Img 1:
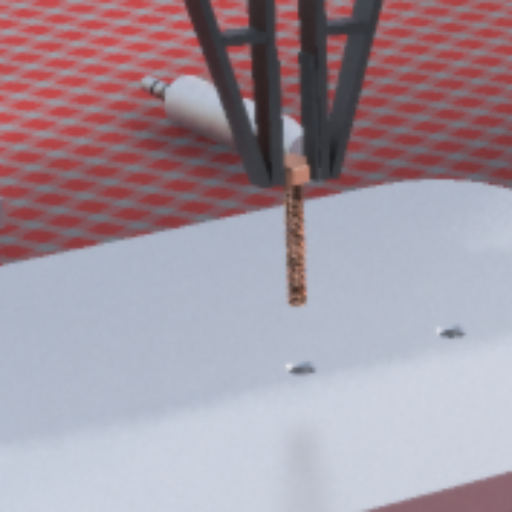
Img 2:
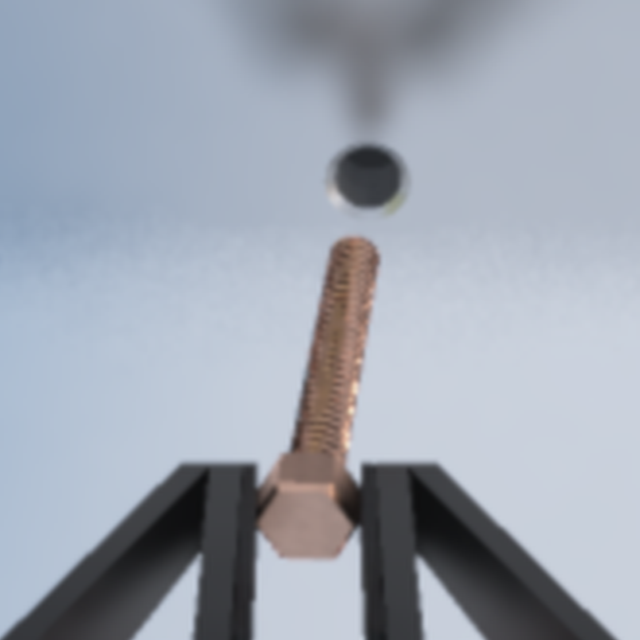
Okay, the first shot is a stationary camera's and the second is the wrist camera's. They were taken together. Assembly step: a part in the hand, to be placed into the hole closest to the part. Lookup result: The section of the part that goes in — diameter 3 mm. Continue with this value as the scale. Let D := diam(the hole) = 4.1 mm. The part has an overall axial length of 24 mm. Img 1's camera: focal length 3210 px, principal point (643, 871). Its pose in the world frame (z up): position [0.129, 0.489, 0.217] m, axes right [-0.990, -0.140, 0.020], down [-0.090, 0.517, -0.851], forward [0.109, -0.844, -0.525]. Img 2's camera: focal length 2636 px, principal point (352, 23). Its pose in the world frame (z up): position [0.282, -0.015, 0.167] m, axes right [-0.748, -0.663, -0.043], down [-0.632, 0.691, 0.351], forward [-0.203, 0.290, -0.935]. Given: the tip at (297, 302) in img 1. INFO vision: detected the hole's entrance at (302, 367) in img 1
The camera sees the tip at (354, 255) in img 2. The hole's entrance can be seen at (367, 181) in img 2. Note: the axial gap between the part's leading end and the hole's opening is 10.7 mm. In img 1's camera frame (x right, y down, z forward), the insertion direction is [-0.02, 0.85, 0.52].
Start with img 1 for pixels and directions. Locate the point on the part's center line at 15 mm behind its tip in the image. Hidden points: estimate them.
(294, 214)

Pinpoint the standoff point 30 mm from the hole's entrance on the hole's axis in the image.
(294, 181)

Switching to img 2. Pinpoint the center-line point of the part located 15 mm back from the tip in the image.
(325, 415)

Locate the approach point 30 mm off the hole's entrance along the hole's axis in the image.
(344, 428)

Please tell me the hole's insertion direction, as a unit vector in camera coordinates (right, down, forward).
[0.04, -0.35, 0.94]

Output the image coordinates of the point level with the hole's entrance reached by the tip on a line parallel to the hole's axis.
(362, 178)

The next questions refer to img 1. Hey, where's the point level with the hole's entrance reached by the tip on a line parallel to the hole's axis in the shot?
(299, 367)

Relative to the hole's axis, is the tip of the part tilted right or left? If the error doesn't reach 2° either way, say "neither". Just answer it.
neither

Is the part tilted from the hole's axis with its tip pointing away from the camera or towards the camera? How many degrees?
8° away

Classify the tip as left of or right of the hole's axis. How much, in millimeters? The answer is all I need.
0 mm
